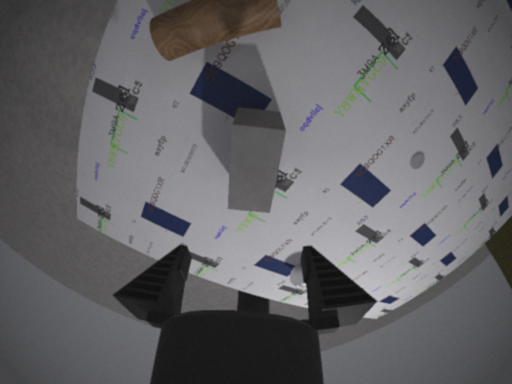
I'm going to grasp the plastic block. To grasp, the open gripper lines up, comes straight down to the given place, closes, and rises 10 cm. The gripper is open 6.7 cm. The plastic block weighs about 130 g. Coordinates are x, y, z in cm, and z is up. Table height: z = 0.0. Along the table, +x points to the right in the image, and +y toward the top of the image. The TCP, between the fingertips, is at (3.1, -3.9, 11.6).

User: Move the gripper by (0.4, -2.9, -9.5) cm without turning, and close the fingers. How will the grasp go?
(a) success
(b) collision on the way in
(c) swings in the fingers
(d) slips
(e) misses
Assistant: a

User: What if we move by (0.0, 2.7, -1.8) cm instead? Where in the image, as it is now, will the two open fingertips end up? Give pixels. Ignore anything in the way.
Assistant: (188, 198) and (303, 198)

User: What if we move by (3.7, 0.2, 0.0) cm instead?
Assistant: (250, 252) and (359, 247)
